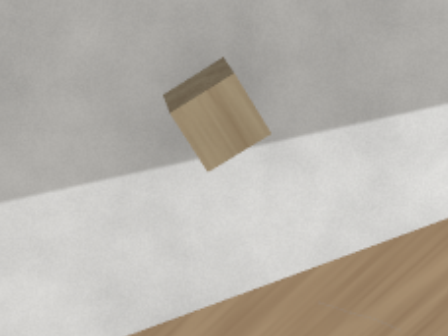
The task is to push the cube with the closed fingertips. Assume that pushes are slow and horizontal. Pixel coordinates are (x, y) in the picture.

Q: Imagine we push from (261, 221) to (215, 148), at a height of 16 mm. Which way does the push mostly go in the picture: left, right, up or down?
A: up

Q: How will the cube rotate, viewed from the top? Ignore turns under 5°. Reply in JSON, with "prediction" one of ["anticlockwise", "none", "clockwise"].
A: {"prediction": "clockwise"}
